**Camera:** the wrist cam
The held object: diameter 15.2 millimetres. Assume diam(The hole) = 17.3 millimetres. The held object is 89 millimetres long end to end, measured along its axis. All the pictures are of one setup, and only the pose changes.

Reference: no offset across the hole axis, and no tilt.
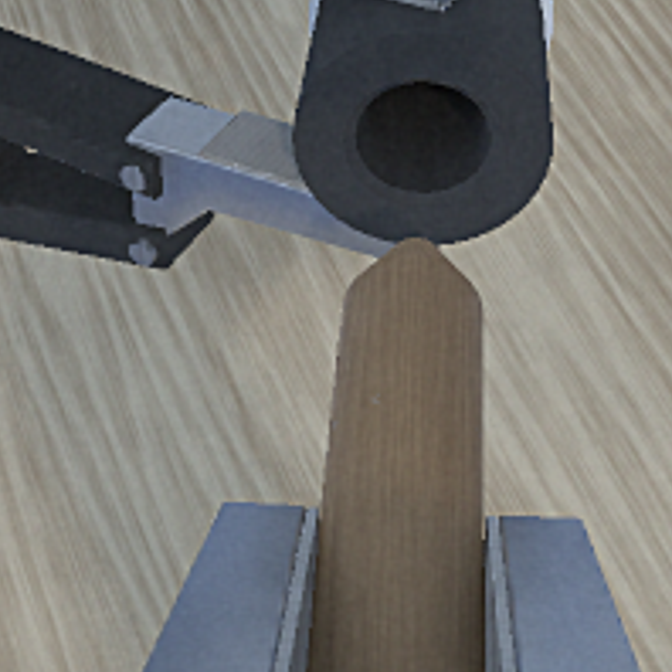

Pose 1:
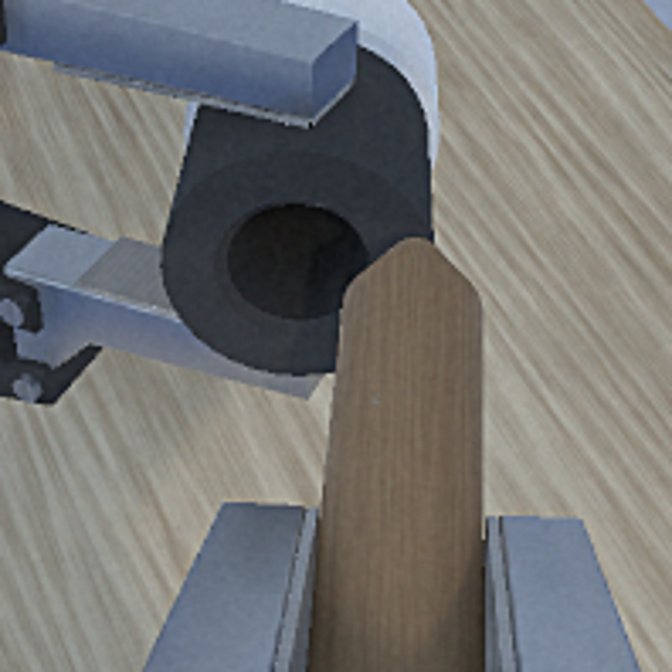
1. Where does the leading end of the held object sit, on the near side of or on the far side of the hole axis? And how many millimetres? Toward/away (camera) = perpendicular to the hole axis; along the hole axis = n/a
Near side, 7 mm

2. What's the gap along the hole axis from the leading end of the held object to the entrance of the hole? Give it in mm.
6 mm

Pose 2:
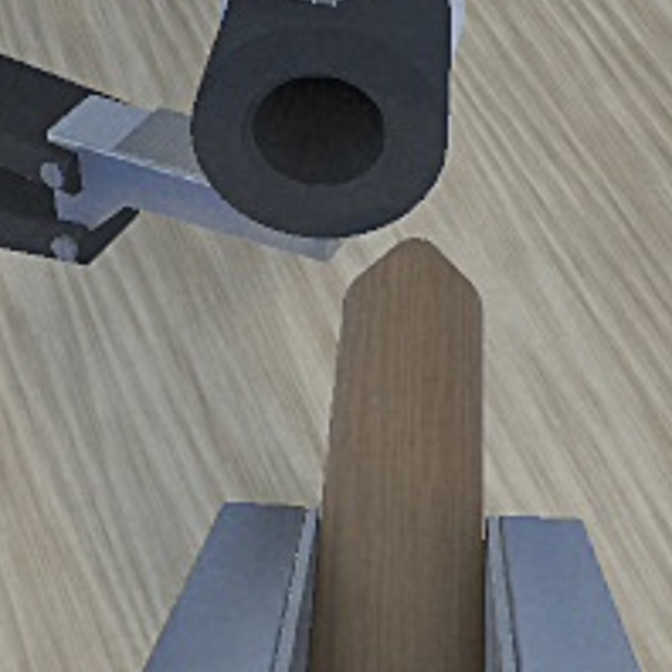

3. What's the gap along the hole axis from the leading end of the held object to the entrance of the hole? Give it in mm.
24 mm

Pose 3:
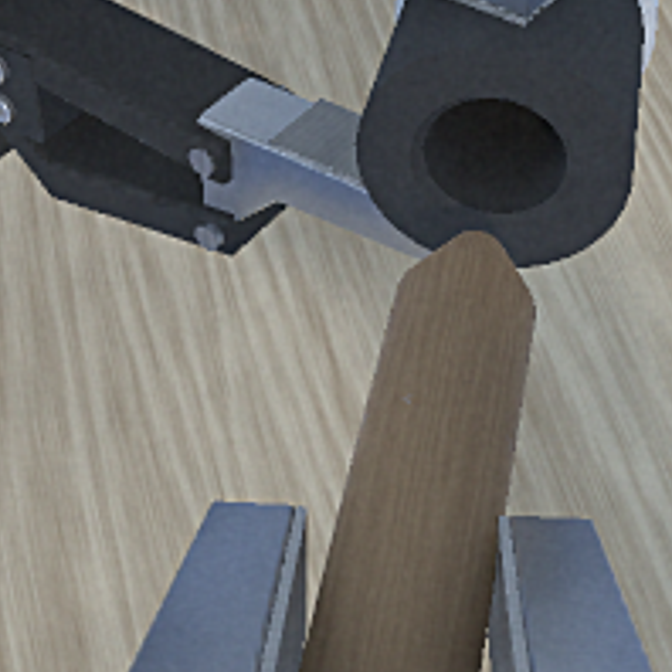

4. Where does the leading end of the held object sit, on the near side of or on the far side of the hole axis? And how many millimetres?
Far side, 2 mm

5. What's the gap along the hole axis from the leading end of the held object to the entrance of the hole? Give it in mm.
13 mm
